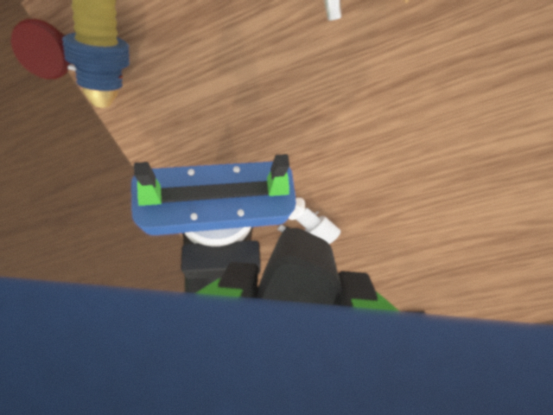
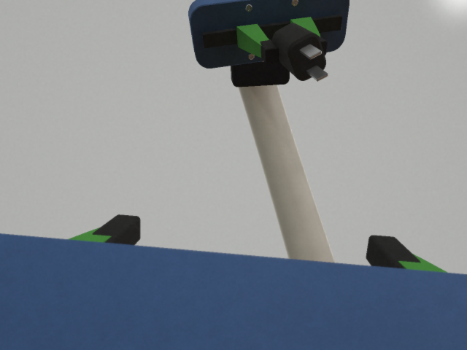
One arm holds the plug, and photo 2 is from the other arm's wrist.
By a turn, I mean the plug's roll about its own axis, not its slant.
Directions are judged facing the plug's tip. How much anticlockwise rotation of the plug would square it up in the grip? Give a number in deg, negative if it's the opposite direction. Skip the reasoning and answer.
-20.6

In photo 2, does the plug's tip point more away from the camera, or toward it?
toward

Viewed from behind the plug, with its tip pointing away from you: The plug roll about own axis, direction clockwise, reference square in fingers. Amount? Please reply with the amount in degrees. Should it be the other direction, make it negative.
20.6

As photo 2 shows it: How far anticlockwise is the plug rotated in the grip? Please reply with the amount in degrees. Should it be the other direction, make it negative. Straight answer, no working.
20.6

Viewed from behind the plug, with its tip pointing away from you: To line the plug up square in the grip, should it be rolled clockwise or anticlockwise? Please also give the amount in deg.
anticlockwise, 20.6 degrees
